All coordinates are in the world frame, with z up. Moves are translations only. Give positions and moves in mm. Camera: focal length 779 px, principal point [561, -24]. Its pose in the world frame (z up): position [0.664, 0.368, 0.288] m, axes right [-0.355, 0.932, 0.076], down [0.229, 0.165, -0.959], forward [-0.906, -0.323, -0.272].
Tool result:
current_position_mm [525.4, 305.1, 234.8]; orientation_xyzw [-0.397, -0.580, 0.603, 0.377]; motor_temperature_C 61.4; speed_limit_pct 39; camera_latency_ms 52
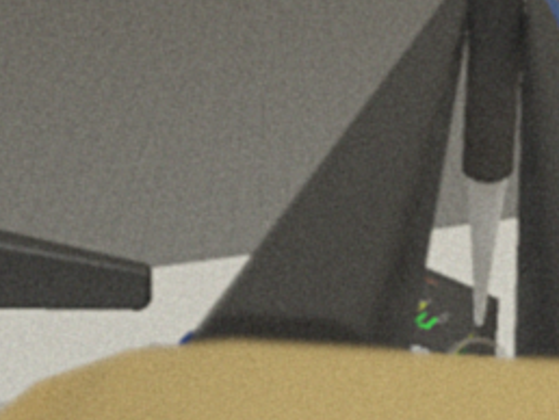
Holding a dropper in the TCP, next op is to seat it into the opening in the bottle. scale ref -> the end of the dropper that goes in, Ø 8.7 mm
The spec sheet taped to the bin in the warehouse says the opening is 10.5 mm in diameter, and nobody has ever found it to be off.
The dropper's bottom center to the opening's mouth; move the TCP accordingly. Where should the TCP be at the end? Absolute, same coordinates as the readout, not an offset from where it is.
[525.4, 305.1, 224.7]
